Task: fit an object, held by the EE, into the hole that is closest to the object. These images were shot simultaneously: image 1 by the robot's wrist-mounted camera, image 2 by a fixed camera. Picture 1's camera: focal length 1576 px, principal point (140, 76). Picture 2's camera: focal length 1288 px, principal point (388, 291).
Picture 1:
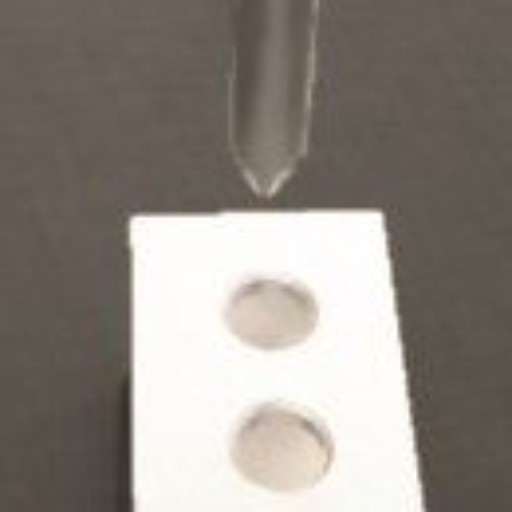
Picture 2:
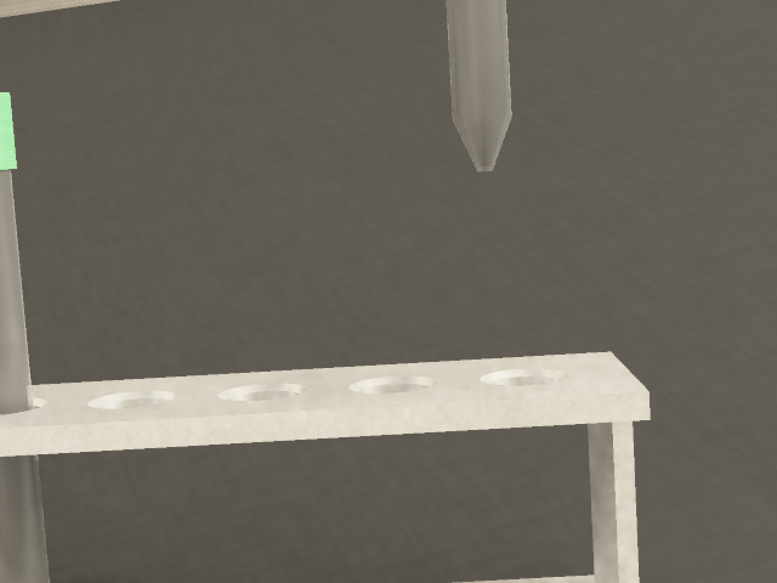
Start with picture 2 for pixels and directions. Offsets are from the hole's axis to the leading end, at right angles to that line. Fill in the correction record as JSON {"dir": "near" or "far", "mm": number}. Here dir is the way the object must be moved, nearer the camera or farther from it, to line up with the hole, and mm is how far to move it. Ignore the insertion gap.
{"dir": "near", "mm": 1.7}

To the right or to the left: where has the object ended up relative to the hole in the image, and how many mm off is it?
To the left, 4.5 mm

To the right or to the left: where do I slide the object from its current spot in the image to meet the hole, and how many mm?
To the right, 4.5 mm

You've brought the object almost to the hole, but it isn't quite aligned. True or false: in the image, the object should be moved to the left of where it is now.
False
